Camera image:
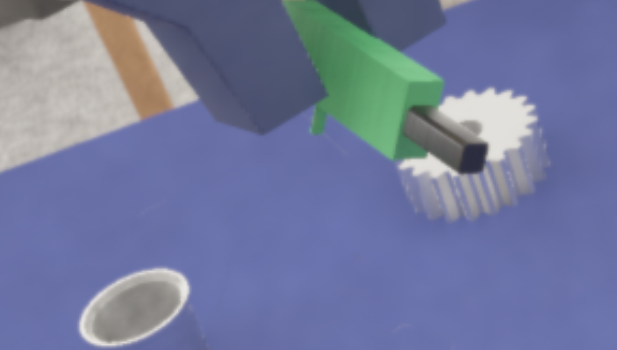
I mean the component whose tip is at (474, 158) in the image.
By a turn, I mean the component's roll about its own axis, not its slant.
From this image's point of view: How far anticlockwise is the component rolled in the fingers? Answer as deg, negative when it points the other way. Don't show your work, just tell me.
-30
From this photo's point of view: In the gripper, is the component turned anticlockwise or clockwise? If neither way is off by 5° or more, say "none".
Clockwise
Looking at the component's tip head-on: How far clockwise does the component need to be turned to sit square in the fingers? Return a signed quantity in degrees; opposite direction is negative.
-30
